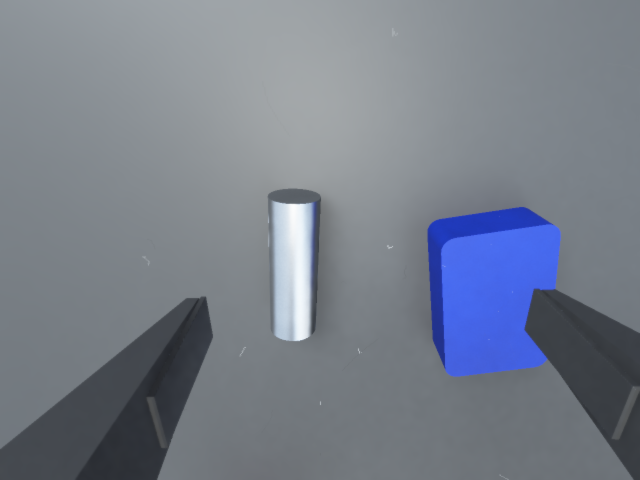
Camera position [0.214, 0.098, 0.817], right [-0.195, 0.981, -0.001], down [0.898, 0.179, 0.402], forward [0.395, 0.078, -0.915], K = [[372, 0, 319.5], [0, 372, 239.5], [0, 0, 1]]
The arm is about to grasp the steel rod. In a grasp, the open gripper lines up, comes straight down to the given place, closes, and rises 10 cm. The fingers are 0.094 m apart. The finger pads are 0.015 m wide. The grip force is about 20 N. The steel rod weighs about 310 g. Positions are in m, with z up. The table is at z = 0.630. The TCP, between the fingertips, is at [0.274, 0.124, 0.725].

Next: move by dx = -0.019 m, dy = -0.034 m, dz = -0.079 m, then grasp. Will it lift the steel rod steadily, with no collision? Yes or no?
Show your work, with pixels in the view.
Open fingertips: [186, 171] and [388, 165]
Their height above the table: 0.016 m
Way in: clear.
Between the pads: nothing. They close 0.006 m to the side of it.
Answer: No
